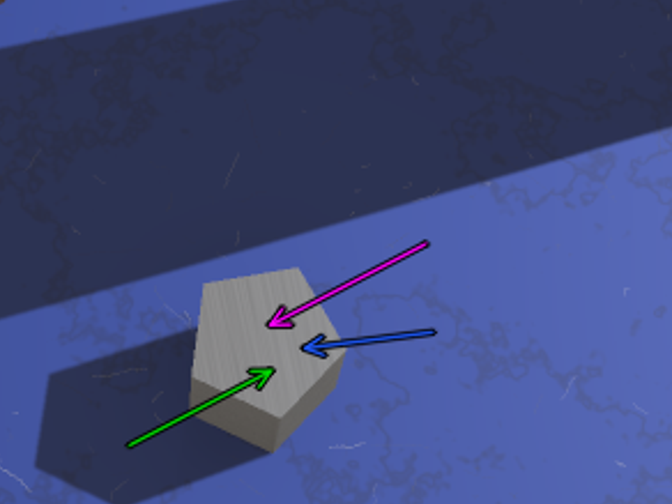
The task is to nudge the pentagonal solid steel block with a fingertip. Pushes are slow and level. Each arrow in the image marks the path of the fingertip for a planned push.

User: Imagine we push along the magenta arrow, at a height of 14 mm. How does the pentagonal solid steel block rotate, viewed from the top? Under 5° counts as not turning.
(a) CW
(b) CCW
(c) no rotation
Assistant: b
